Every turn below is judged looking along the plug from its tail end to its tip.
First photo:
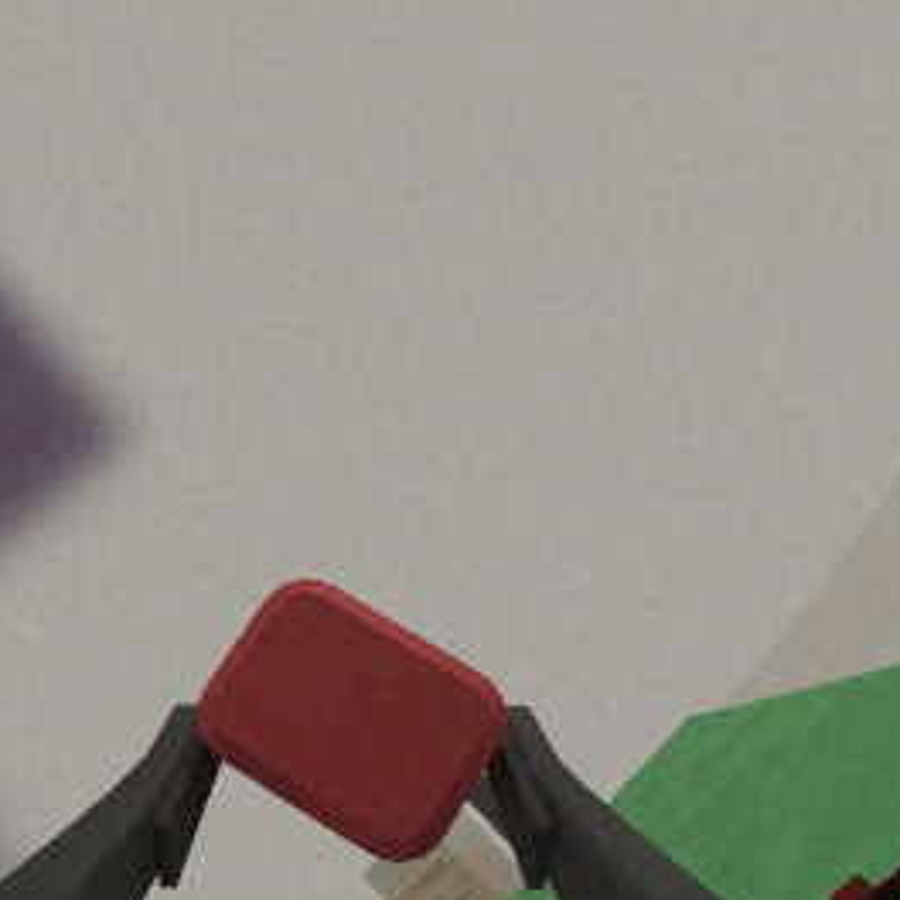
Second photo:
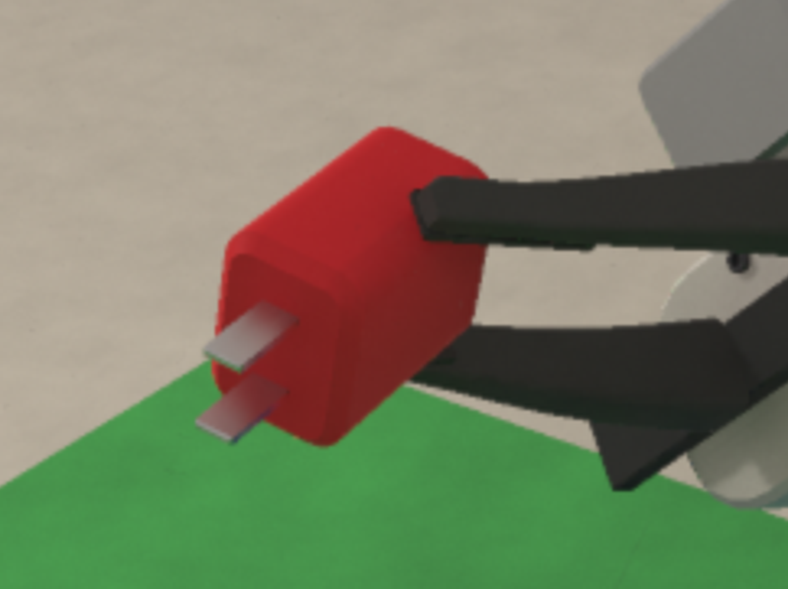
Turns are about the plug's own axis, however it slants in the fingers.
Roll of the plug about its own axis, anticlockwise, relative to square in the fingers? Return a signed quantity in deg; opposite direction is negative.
-32
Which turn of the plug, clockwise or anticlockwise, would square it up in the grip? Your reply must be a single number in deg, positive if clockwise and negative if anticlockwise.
-32
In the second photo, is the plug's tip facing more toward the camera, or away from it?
Toward
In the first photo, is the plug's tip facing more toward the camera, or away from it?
Away
